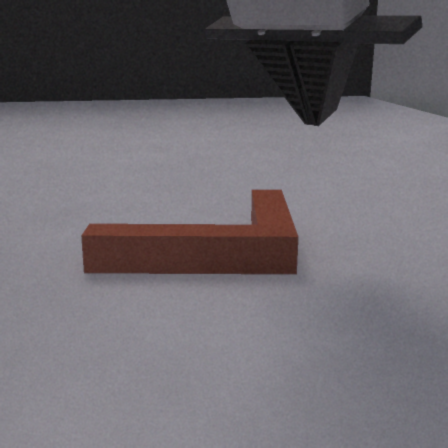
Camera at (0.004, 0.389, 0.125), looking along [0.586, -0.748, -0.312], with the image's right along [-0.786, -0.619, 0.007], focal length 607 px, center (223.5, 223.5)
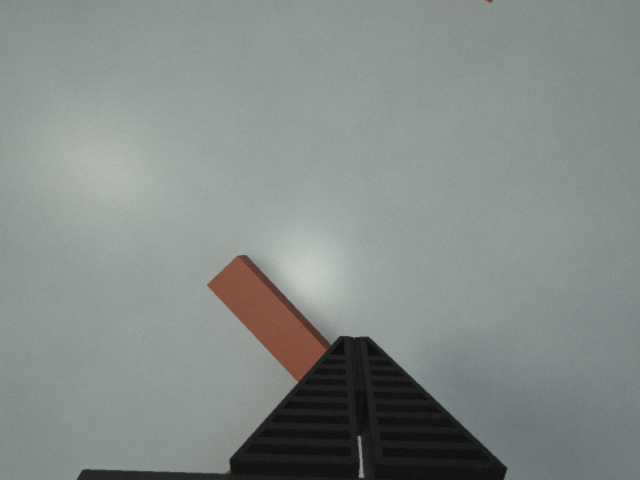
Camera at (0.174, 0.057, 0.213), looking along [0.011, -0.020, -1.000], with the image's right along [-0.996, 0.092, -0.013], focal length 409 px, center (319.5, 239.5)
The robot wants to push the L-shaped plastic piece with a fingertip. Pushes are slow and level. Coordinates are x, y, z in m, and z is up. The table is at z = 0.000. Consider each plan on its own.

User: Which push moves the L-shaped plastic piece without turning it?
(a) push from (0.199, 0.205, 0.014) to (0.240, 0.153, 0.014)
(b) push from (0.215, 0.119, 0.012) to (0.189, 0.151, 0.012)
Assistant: (b)

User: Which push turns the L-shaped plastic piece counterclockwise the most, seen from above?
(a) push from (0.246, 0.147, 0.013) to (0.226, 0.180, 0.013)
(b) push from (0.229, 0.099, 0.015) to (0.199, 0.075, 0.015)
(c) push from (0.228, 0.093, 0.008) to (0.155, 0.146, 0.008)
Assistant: (a)
